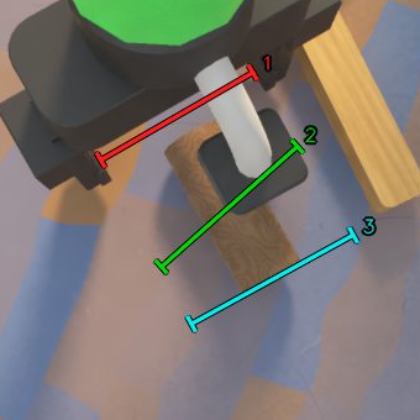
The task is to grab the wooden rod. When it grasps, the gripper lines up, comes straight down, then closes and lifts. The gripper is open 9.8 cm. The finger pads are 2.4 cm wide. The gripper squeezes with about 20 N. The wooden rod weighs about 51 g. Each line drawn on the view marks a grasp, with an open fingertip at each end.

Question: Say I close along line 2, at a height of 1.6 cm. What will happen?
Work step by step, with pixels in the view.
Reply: Open fingertips: (161, 266) and (297, 146)
Way in: clear.
The fingers overlap it by 1.9 cm from their tips.
Width at the pads: 4.1 cm
Once gripped, the pads press on it head-on.
Weight: about 51 g
Center of mass: (232, 207), 0.2 cm horizontally from the middle of where it's gripped
The pads can hold that.
Answer: It's held firmly, and lifts cleanly.
